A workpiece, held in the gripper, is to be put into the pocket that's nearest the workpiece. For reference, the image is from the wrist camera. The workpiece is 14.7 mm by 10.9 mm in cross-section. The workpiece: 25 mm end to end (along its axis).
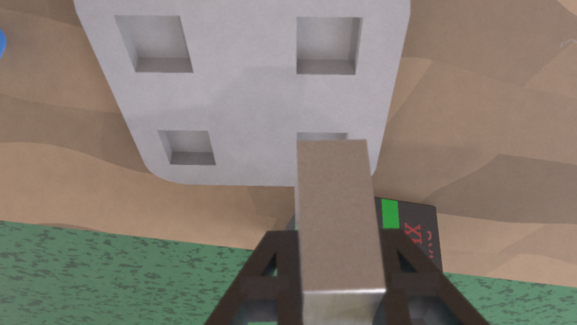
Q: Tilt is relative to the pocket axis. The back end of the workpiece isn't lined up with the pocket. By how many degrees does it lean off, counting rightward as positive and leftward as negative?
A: +4°
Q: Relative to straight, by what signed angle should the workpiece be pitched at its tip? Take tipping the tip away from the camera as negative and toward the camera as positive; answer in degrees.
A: +3°
